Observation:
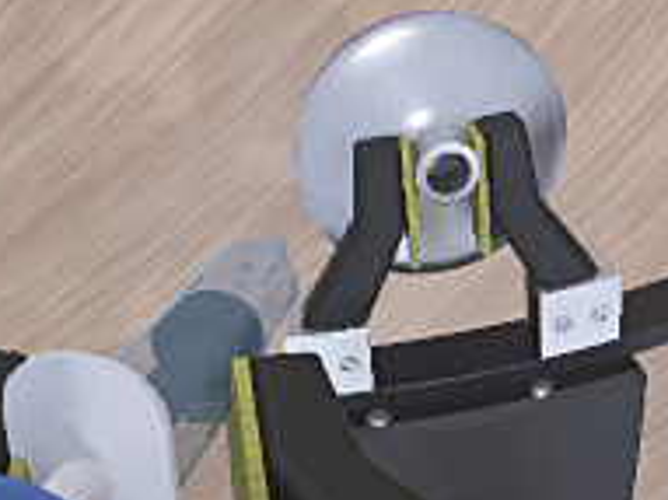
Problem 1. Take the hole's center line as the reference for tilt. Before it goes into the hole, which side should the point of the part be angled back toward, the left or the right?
It should be angled back toward the left.

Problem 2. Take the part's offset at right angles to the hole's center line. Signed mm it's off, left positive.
33.2 mm

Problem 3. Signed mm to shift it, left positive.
-33.2 mm

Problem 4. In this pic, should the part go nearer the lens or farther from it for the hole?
Nearer

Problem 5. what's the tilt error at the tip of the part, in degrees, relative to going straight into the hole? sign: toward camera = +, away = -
+2°
